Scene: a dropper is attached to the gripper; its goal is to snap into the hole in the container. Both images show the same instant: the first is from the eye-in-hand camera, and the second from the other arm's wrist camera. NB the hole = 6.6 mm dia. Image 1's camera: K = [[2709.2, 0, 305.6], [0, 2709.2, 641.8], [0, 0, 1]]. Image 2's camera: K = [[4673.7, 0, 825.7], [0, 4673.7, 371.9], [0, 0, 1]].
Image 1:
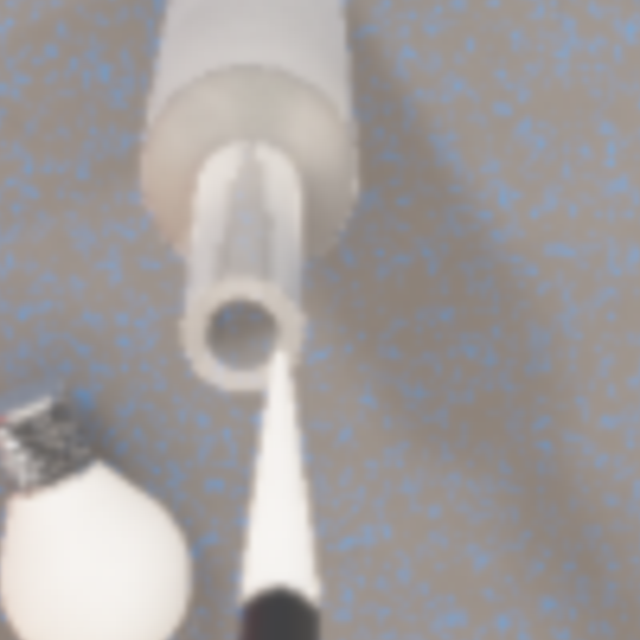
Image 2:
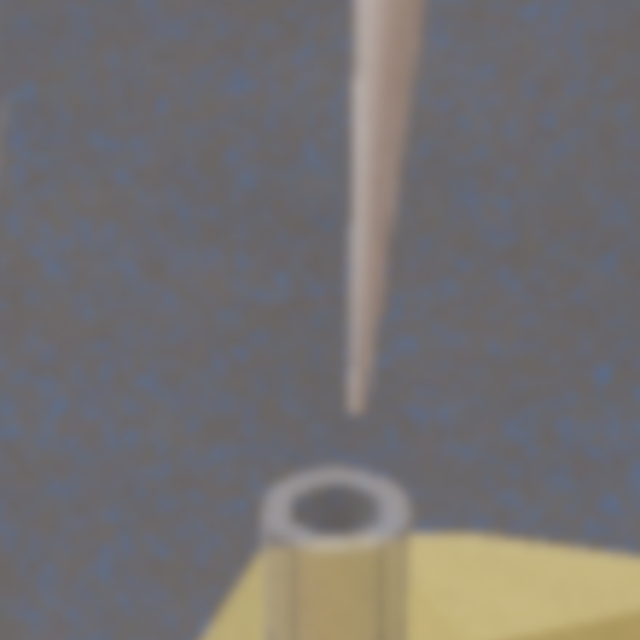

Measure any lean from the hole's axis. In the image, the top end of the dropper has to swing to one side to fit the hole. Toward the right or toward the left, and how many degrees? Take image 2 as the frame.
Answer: Toward the left, 4°

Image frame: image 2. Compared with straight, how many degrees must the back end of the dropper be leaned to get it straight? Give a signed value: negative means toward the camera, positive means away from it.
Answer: +2°

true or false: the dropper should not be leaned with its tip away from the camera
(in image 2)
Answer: true

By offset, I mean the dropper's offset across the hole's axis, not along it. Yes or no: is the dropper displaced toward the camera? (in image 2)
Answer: No

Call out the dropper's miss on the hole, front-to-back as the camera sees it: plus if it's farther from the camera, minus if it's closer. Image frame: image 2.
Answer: +2.8 mm

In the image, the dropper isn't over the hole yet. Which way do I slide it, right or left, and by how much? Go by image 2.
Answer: Left, 1.5 mm

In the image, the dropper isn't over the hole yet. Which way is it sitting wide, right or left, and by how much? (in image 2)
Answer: Right, 1.5 mm
